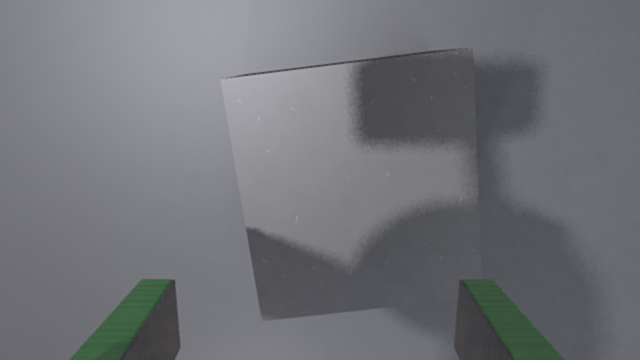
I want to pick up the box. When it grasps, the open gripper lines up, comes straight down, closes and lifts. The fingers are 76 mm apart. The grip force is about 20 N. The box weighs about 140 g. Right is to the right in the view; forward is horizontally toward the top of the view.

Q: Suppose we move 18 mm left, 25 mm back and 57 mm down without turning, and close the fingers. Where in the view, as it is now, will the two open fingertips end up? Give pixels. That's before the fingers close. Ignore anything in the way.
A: [179, 294] and [367, 294]

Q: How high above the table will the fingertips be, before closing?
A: 62 mm

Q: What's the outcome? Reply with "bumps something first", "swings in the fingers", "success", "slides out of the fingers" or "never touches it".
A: never touches it

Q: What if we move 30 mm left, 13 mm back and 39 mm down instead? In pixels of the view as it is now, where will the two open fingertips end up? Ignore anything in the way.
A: [128, 289] and [340, 289]
